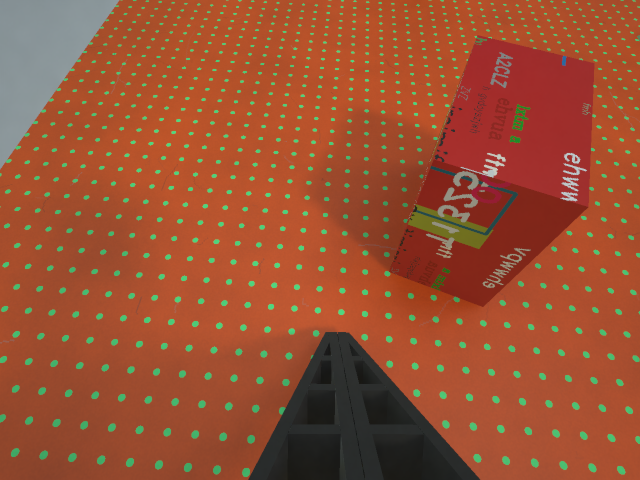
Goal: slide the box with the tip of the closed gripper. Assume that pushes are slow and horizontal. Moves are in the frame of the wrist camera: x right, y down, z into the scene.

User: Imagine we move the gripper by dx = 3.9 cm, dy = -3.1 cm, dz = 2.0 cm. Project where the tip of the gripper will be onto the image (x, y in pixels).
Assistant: (425, 259)

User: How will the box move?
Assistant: It slides along with almost no turn.
